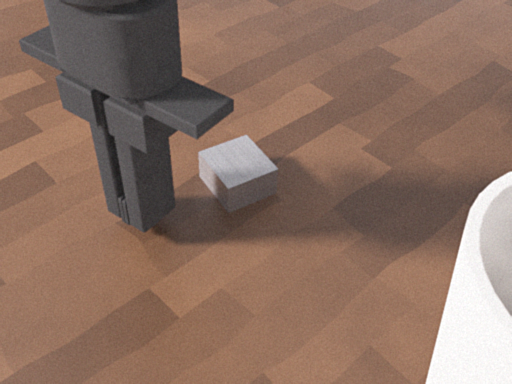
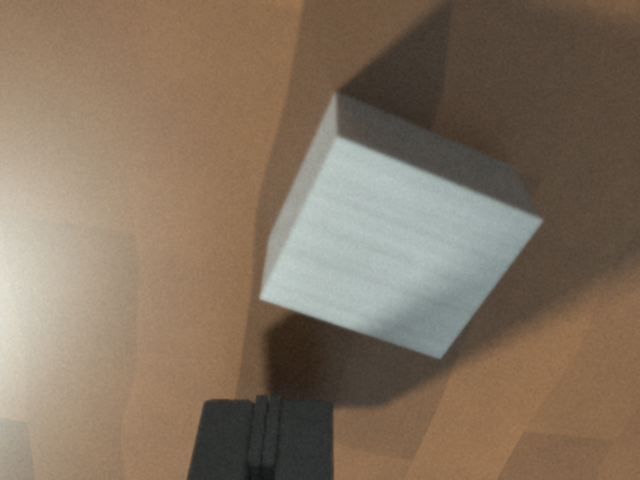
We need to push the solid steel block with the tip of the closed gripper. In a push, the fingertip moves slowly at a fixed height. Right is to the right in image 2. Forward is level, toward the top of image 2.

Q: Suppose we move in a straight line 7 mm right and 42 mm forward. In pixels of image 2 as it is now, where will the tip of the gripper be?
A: (304, 257)

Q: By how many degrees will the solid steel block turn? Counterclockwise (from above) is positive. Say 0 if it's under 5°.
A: -17
